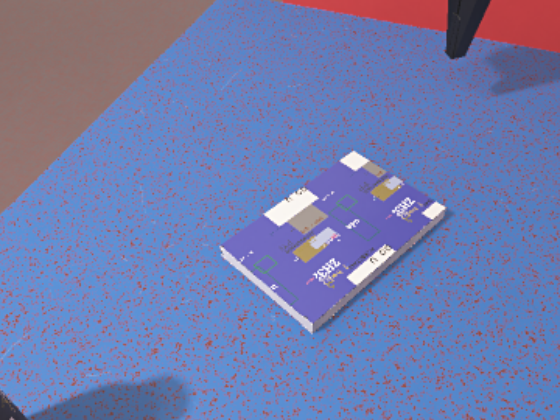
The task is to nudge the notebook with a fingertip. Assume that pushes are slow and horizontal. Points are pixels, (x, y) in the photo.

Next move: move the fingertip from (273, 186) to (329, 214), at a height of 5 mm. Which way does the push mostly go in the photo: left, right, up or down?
right

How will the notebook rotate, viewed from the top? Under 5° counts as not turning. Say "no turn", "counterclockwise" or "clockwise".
clockwise
